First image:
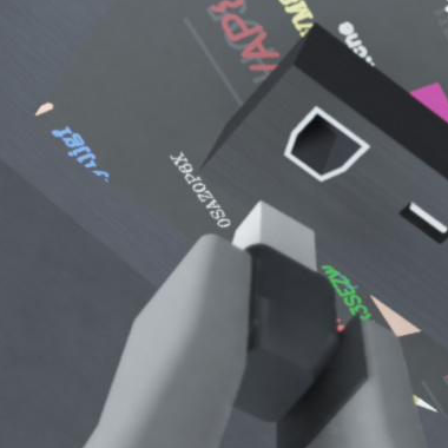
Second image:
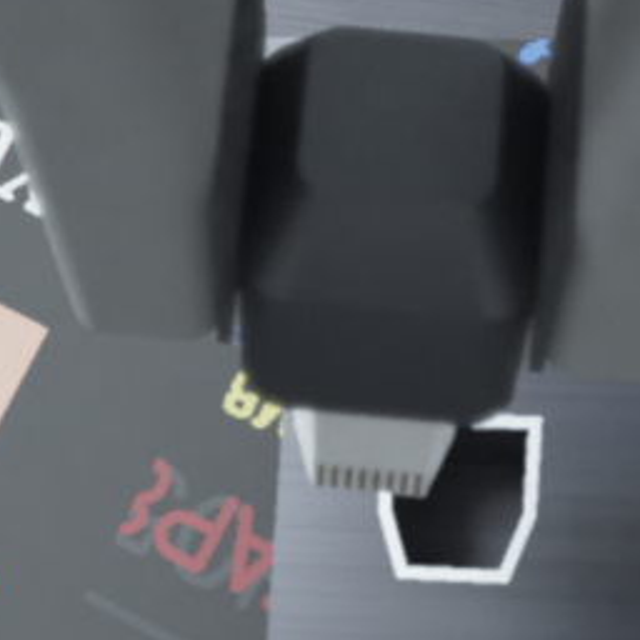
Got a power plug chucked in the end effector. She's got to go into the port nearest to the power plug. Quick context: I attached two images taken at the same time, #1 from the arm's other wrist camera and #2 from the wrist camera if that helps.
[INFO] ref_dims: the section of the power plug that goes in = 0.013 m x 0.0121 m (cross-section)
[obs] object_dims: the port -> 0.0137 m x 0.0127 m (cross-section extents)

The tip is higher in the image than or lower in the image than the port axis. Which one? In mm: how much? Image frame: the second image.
0.2 mm lower
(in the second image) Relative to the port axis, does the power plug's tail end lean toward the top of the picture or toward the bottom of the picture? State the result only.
up
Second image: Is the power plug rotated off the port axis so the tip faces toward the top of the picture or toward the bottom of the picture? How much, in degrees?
14° down
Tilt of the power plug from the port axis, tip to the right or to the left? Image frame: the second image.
left
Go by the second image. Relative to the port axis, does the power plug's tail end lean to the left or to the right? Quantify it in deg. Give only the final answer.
10° right
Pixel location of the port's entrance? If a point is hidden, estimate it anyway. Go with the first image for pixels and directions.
(322, 147)
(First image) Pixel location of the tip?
(267, 239)
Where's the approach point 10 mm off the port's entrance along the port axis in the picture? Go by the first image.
(311, 175)
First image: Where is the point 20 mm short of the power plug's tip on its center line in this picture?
(266, 311)
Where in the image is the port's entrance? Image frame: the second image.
(457, 497)
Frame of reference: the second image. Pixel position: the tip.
(374, 416)
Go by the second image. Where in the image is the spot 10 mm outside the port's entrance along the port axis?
(447, 474)
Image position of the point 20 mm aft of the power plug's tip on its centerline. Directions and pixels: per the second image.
(388, 270)
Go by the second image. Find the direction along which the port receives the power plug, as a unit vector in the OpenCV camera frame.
[0.13, 0.07, 0.99]
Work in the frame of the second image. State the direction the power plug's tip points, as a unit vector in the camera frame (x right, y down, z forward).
[-0.05, 0.31, 0.95]
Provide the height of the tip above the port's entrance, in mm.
32.3
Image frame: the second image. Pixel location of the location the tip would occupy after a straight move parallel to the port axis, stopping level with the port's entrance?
(421, 500)
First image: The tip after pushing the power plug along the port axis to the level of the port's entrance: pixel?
(309, 139)
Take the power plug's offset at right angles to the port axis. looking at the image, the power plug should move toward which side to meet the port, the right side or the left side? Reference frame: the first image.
the right side
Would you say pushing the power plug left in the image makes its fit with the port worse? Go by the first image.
Yes
